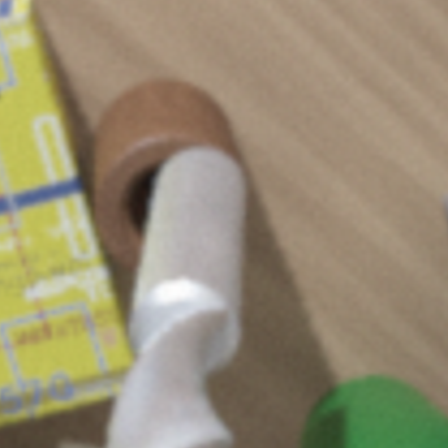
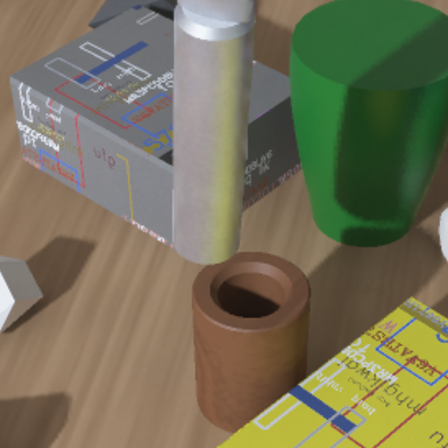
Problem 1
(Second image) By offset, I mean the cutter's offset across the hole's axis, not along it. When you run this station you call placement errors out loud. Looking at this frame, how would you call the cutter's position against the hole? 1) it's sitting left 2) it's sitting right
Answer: 1
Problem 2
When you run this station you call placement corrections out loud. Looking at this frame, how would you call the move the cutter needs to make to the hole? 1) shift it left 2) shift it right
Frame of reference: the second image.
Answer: 2
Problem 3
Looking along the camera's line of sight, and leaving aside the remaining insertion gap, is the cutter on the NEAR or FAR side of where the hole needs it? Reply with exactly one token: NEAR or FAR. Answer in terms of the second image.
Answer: NEAR
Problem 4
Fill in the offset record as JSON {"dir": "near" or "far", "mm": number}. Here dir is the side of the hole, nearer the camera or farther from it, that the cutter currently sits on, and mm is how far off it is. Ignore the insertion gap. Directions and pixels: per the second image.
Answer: {"dir": "near", "mm": 0.7}
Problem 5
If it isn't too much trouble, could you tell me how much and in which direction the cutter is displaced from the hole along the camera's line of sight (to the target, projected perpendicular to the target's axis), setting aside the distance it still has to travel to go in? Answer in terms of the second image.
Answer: 0.7 mm toward the camera
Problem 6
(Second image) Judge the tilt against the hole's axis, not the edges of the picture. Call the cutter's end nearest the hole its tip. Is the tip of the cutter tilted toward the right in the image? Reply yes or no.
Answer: no
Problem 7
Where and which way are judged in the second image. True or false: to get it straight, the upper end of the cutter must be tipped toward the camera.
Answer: False
